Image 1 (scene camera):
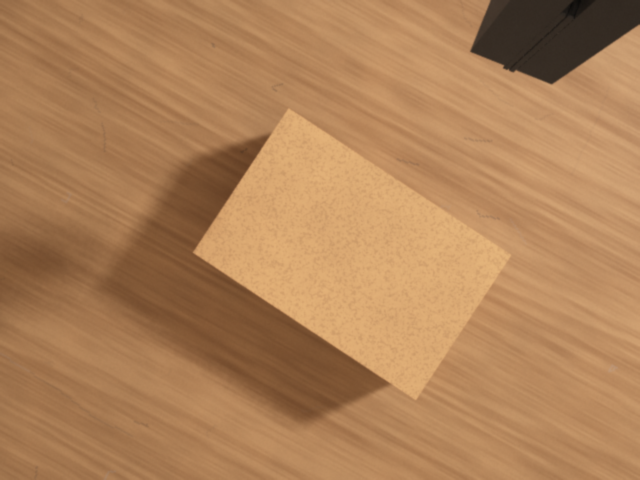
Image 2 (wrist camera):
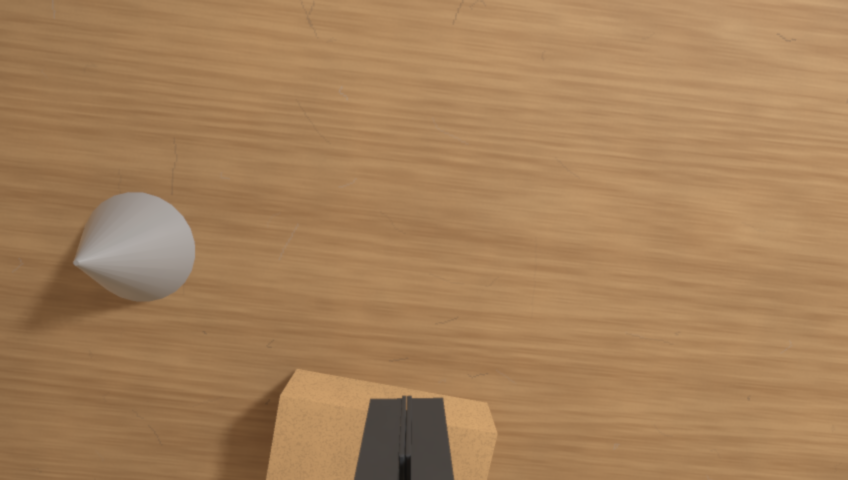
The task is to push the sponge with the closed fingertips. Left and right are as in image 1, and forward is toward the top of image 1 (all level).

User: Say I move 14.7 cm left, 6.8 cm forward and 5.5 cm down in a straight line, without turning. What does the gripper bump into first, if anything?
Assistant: Nothing
